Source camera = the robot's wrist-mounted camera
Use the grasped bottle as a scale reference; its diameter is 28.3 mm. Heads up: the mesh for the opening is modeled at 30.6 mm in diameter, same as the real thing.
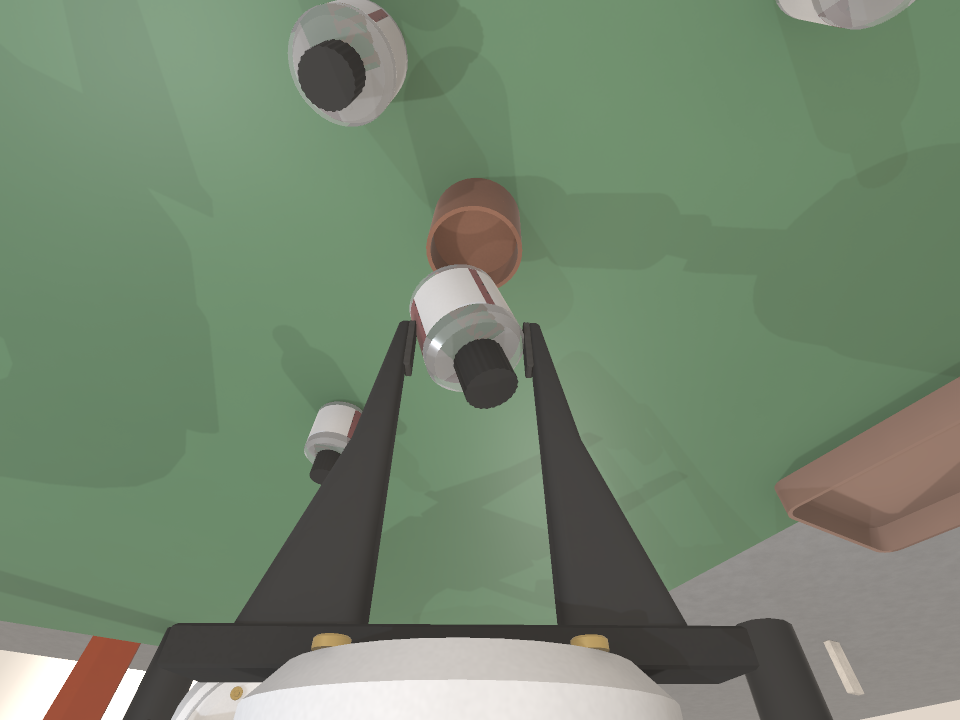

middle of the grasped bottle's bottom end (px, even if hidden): (452, 301)
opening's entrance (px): (474, 252)
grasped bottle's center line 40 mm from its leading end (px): (491, 387)
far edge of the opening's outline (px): (469, 289)
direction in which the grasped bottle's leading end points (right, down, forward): [-0.29, -0.64, 0.71]
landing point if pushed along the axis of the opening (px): (458, 262)
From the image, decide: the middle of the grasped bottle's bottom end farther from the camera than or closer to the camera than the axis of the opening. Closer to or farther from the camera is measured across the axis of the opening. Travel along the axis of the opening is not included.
farther
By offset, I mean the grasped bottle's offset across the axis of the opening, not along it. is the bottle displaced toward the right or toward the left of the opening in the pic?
toward the left
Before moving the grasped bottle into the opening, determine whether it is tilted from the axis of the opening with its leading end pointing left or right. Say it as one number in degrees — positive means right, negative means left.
-18
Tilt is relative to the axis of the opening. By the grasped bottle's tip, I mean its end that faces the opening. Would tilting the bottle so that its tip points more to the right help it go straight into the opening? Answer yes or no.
yes
